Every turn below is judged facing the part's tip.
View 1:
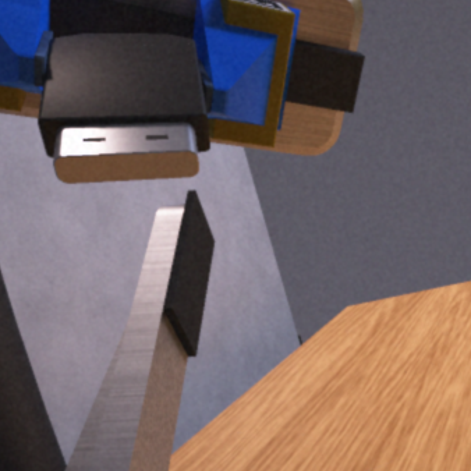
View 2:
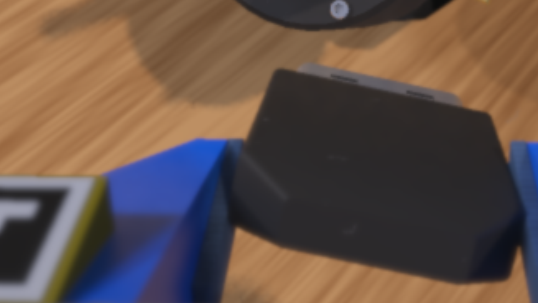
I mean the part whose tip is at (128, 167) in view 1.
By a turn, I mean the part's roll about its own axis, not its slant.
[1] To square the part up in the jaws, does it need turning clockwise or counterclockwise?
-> Clockwise
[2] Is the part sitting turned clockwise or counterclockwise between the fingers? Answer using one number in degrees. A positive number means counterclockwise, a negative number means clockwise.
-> 12.0
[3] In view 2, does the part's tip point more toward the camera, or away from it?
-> Away
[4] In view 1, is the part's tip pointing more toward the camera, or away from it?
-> Toward
